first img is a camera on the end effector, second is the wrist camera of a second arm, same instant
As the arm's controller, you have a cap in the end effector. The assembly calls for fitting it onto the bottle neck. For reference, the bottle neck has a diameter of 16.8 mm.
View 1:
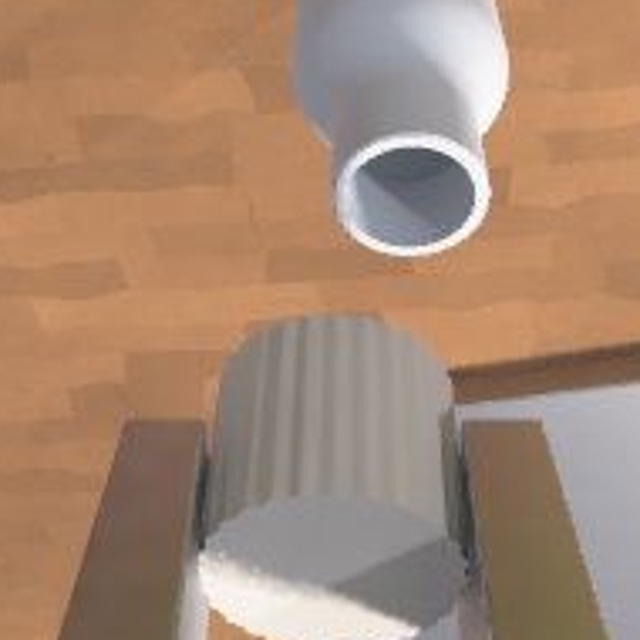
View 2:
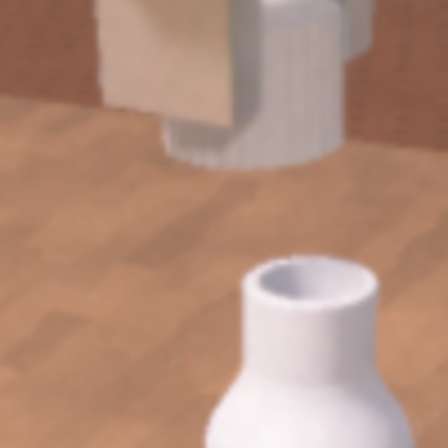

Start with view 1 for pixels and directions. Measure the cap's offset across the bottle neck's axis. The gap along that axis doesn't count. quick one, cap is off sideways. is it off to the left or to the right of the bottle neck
to the left
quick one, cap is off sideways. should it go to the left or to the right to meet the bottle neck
to the right
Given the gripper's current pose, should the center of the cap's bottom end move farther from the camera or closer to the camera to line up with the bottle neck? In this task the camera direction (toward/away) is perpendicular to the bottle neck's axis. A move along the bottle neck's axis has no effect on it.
Closer
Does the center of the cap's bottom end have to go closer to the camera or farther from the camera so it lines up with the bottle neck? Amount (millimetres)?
12.3 mm closer
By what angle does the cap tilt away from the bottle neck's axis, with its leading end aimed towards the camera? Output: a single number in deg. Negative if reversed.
2
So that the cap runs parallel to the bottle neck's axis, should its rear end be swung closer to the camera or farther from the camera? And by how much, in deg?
2° closer
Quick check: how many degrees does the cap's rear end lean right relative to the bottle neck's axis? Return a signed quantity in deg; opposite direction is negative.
-1
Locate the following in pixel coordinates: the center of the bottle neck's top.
(410,198)
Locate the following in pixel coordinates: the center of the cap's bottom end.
(335,394)
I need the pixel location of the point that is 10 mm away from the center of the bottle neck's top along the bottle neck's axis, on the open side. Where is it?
(416,267)
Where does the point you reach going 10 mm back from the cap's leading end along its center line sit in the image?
(333,490)
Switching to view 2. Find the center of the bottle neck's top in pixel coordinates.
(311,280)
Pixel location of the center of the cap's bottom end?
(253,142)
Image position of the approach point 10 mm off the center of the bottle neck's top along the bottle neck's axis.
(311,207)
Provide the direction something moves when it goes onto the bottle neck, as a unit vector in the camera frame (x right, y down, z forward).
[0.06, 0.92, 0.39]
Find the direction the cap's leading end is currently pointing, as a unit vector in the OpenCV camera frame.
[0.09, 0.93, 0.36]
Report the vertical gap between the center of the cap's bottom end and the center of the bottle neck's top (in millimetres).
14.3
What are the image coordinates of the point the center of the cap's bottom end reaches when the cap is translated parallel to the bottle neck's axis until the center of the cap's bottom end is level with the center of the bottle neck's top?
(253,244)
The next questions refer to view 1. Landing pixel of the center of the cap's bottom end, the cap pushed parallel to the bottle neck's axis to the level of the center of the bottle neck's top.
(335,286)
